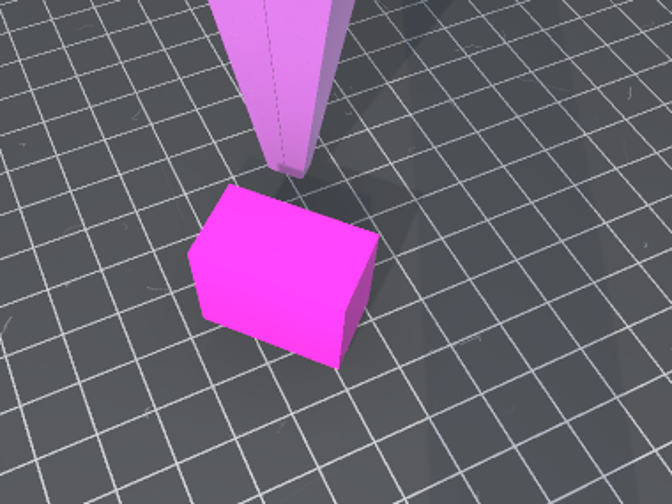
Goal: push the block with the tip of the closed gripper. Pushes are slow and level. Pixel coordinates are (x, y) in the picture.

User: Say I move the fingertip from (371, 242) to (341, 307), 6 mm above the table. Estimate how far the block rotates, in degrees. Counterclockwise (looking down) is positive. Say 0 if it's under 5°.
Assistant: -24

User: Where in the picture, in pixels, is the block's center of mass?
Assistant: (285, 279)
